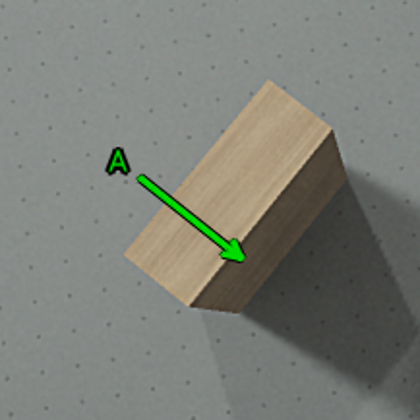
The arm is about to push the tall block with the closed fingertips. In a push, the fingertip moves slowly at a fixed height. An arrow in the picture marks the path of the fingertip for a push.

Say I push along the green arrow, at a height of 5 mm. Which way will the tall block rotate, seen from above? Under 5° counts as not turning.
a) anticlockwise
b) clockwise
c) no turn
a
